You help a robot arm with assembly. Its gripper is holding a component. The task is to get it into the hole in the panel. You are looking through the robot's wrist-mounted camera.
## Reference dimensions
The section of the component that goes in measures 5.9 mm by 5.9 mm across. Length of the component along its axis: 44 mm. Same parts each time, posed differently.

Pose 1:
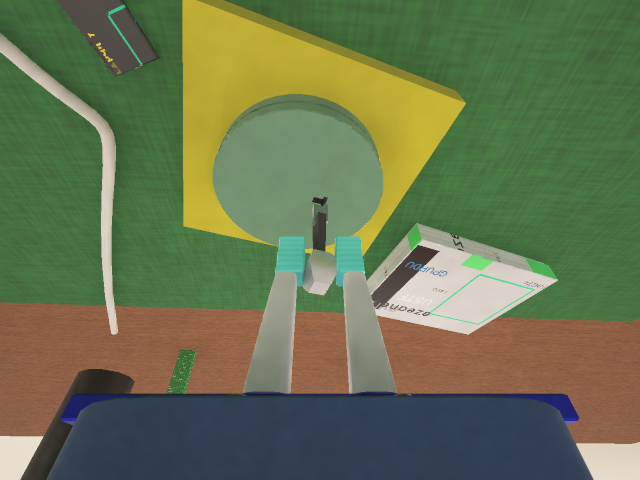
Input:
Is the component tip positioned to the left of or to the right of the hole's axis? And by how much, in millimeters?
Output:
0.0 mm
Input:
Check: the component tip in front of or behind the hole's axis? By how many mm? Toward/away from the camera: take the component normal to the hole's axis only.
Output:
in front, 0.2 mm
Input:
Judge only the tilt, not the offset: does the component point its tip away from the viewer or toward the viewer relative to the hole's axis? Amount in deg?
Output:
away, 0.4°
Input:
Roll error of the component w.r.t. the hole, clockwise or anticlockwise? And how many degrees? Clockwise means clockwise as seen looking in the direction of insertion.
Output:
0.0°
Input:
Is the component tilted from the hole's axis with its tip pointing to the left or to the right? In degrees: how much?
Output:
0.0°
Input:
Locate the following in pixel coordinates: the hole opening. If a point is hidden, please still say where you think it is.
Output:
(319, 201)
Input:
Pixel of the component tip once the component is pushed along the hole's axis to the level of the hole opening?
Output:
(319, 200)

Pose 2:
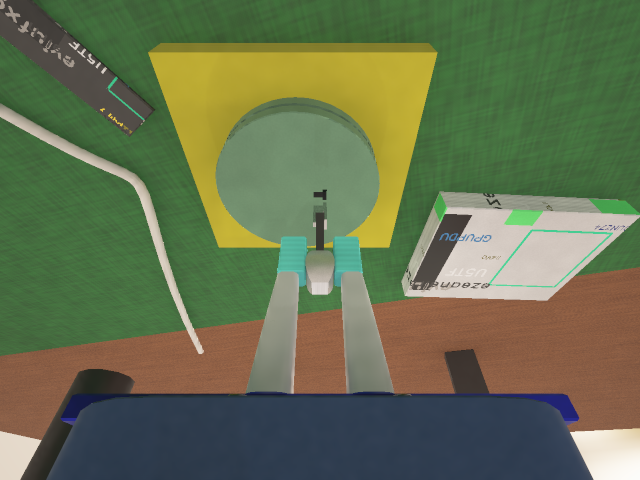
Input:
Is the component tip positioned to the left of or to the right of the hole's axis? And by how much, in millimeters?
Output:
0.0 mm
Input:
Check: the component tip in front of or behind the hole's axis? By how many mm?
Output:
0.0 mm
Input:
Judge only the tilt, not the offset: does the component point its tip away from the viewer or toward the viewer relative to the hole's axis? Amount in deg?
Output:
0.0°
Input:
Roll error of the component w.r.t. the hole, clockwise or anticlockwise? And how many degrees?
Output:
0.0°
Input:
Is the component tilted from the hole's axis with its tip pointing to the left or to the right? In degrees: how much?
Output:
0.0°
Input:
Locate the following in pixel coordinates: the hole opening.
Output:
(319, 194)
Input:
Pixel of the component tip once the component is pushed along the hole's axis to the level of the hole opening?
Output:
(319, 194)

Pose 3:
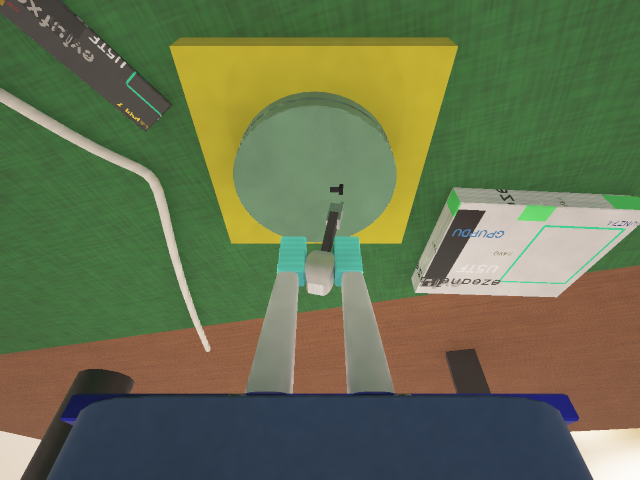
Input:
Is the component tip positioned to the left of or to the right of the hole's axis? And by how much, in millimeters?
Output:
left, 0.1 mm
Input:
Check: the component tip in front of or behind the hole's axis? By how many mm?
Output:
0.0 mm
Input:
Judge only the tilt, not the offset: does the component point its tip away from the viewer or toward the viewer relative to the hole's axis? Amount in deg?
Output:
toward, 2.6°
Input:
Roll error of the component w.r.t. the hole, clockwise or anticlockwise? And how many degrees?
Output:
0.0°
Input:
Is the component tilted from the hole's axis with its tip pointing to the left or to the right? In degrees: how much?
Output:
right, 12.5°
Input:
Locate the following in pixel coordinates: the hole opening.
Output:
(336, 189)
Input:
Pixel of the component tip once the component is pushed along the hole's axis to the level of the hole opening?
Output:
(336, 189)

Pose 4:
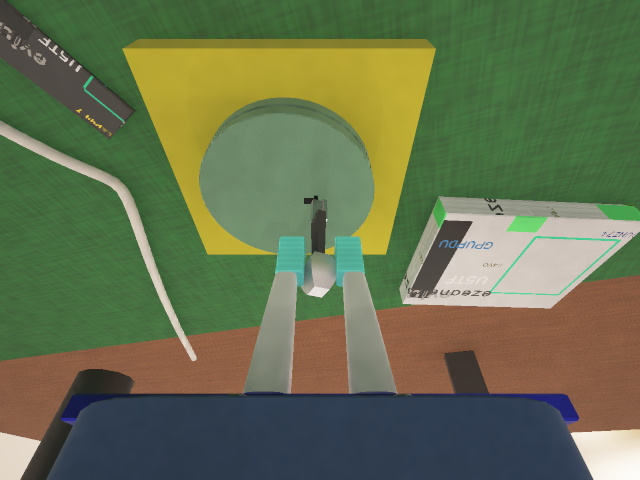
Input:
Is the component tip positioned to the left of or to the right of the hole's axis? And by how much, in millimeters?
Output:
right, 3.2 mm
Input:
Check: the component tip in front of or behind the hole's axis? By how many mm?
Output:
behind, 0.2 mm
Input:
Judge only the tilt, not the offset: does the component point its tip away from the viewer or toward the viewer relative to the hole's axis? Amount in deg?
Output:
toward, 7.3°
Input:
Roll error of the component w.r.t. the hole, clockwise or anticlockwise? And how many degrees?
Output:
clockwise, 22.5°
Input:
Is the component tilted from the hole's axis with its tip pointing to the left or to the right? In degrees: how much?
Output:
left, 0.4°
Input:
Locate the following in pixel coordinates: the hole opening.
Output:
(311, 201)
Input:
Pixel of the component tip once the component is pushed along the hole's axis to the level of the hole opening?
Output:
(318, 201)
